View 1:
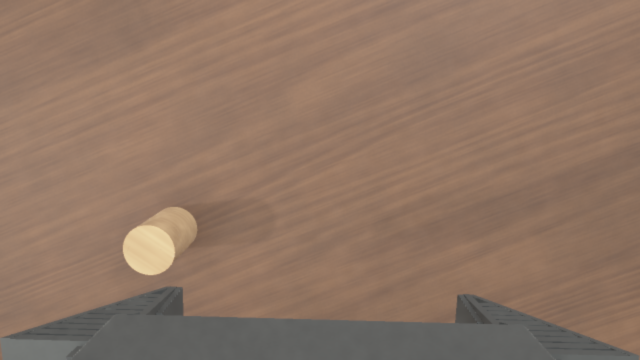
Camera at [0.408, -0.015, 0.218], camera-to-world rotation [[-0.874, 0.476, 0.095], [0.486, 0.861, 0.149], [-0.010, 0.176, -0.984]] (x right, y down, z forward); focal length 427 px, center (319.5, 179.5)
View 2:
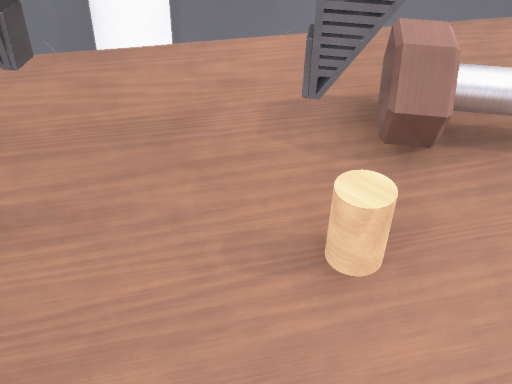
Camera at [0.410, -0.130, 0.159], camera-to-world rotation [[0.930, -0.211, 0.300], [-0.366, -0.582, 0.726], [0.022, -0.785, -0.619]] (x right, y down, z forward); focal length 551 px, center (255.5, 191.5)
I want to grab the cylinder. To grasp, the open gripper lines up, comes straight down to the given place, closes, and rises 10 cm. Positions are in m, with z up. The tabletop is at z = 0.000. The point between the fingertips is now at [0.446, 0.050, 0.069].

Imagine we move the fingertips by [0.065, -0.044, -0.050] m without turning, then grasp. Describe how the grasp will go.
It's held firmly, and lifts cleanly.

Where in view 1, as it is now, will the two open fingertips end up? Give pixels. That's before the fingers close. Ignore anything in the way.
[57, 241] and [265, 247]

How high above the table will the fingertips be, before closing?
0.018 m

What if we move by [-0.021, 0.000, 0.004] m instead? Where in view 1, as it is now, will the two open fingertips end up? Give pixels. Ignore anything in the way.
[228, 281] and [511, 288]

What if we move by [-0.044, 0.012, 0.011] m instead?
[299, 286] and [596, 294]

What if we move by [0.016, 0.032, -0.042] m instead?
[219, 331] and [429, 337]

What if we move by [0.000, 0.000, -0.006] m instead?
[188, 295] and [451, 302]

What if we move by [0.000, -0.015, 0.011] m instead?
[149, 280] and [446, 288]

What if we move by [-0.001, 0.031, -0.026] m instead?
[241, 332] and [470, 338]

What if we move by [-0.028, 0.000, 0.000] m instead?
[247, 268] and [524, 275]
